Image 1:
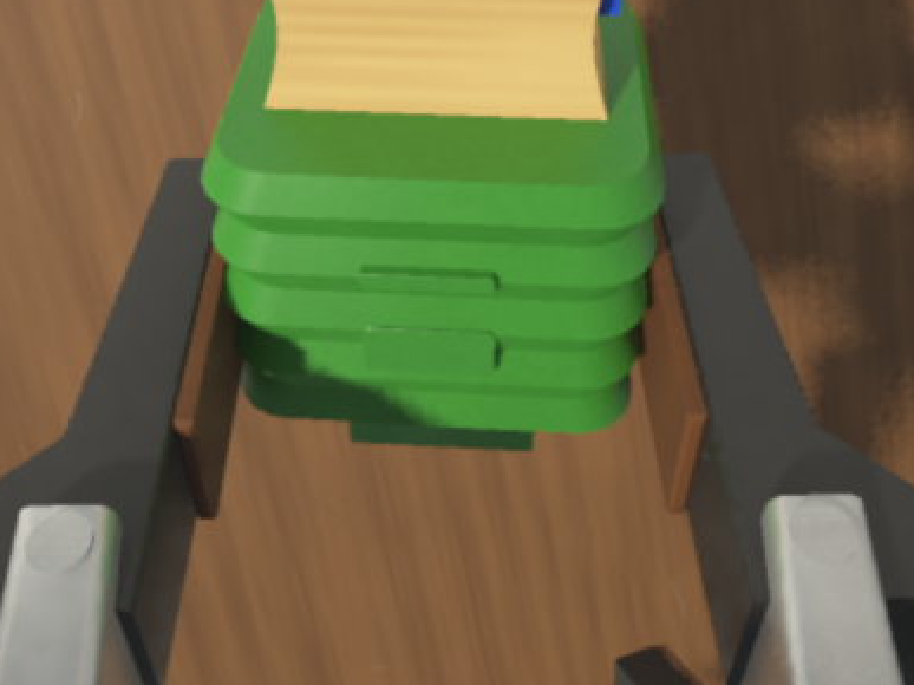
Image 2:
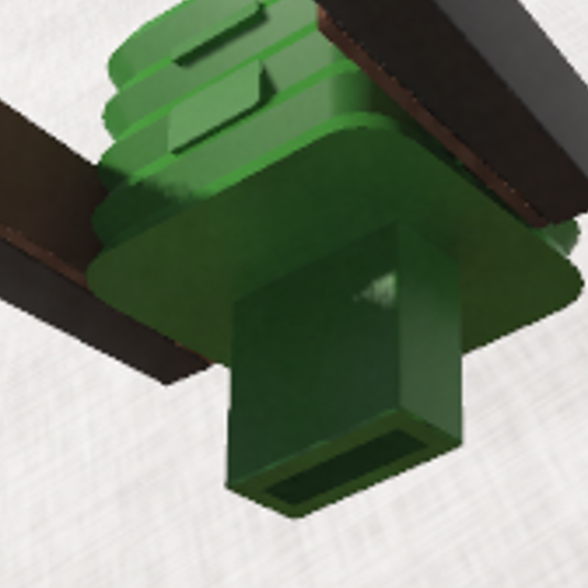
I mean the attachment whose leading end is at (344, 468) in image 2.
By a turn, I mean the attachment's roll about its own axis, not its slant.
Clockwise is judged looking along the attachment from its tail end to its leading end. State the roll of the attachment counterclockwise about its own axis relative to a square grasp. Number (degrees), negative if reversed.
-4
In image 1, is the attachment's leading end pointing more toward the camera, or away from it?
Away
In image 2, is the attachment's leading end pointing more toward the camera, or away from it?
Toward
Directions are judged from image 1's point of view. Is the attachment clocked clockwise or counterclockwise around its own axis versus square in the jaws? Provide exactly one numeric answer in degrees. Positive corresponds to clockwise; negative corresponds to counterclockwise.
4
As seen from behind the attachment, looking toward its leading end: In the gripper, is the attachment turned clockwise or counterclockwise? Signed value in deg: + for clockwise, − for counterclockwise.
4
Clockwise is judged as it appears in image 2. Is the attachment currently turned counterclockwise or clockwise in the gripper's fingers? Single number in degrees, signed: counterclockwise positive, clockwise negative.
4
